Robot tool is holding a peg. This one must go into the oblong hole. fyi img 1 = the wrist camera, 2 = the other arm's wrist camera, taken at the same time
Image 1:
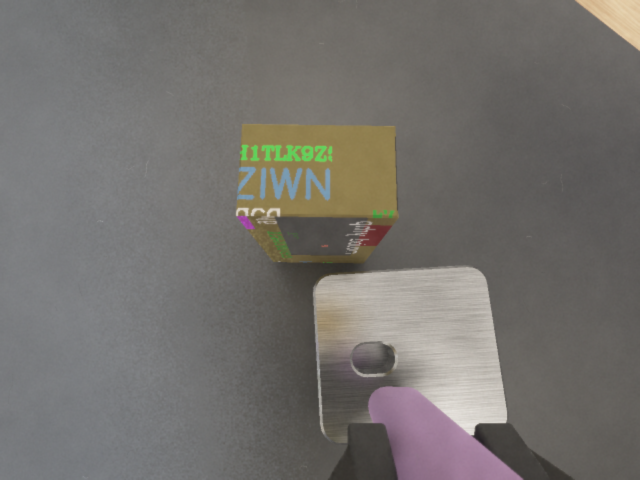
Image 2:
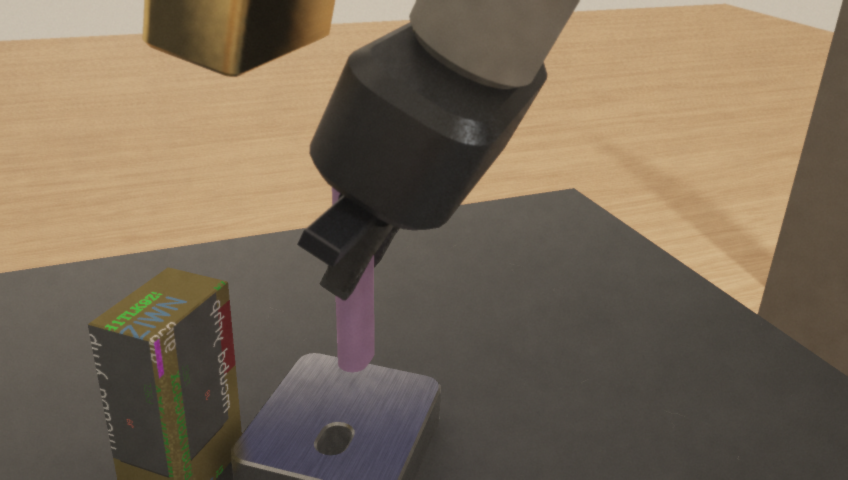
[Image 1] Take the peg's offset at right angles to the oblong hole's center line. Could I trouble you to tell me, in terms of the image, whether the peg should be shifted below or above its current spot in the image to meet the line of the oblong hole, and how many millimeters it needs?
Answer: Above, 9 mm

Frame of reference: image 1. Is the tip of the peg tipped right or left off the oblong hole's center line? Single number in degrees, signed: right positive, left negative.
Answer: 2

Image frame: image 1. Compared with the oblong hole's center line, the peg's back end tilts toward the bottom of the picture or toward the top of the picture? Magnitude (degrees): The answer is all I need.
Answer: 0°

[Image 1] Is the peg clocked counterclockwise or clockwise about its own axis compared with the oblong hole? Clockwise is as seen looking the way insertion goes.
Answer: clockwise
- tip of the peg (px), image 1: [397, 406]
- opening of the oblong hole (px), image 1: [374, 358]
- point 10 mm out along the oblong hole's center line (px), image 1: [377, 361]
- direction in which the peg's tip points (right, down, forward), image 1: [0.03, 0.21, 0.98]
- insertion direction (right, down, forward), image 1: [0.00, 0.21, 0.98]
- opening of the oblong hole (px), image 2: [334, 438]
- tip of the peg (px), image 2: [356, 358]
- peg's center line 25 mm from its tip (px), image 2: [355, 302]
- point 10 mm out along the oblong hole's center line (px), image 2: [334, 418]
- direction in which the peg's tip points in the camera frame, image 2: [-0.02, 0.87, 0.48]
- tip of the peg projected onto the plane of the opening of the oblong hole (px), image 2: [356, 443]
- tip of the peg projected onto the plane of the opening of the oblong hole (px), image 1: [376, 383]

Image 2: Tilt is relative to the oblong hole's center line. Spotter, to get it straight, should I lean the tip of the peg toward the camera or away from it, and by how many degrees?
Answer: Toward the camera, 2°

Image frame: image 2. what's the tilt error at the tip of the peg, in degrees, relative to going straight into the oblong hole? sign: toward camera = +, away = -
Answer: -2°
